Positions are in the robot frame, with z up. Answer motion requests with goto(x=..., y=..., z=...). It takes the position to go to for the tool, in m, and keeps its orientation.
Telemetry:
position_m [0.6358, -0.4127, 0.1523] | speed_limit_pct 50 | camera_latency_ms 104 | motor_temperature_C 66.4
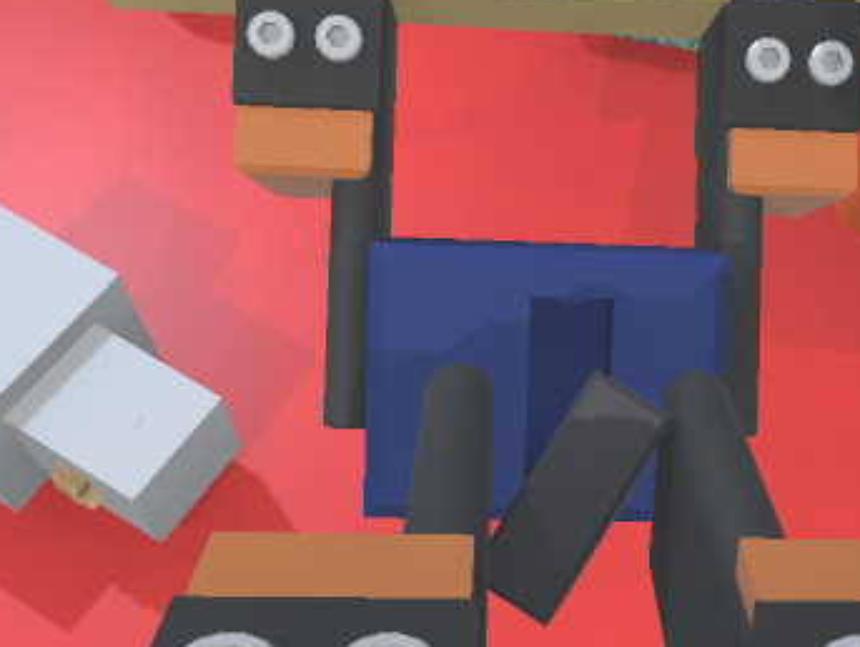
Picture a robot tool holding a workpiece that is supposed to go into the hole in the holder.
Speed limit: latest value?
50%

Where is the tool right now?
[0.6358, -0.4127, 0.1523]

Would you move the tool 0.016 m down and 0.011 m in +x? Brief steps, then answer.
Now at [0.6358, -0.4127, 0.1523]
Move by [0.0110, 0.0000, -0.0160]
x: 0.6358 + 0.0110 = 0.6468
y: -0.4127 + 0.0000 = -0.4127
z: 0.1523 - 0.0160 = 0.1363
=> goto(x=0.6468, y=-0.4127, z=0.1363)
